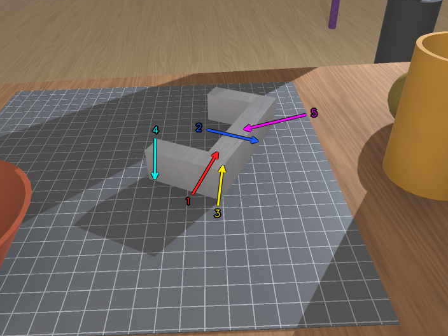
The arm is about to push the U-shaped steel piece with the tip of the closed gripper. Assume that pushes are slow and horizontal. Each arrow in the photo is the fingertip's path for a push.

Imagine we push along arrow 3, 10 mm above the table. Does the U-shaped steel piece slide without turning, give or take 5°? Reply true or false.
true
